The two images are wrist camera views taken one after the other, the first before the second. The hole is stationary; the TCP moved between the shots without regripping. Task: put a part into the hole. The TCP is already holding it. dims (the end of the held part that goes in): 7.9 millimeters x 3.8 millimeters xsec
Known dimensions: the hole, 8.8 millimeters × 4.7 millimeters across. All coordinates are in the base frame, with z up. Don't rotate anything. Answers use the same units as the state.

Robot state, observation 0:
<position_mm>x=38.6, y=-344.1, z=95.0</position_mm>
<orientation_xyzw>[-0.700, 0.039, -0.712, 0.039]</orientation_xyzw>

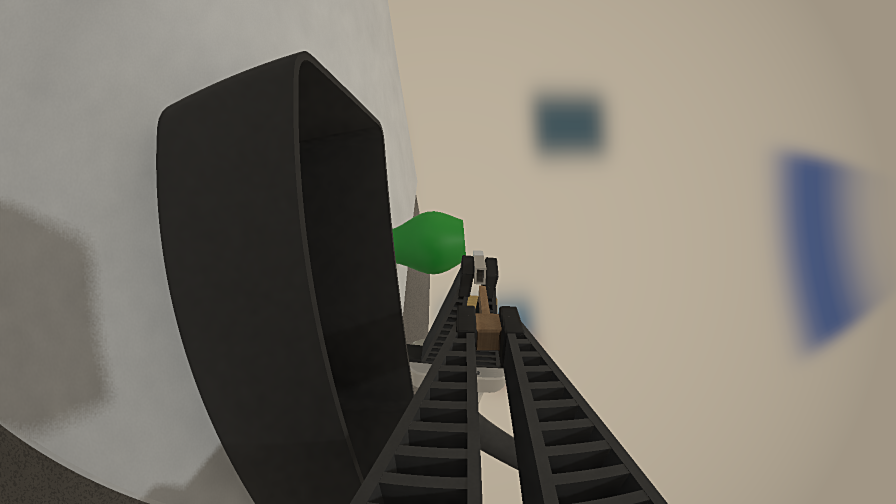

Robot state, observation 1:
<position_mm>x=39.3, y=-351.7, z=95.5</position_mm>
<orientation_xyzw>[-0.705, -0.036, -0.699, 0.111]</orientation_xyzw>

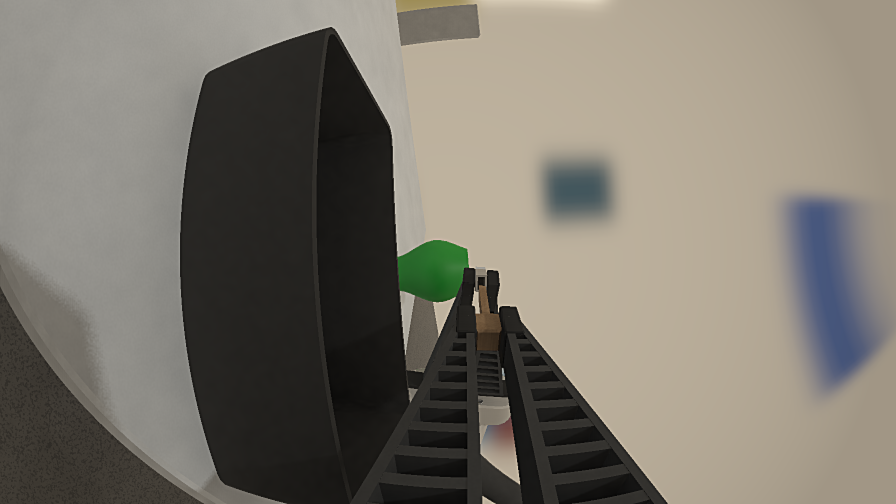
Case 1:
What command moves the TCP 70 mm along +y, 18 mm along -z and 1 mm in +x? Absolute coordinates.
x=40.3, y=-281.7, z=77.5
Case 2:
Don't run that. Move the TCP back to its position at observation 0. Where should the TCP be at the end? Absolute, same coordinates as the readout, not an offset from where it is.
x=38.6, y=-344.1, z=95.0
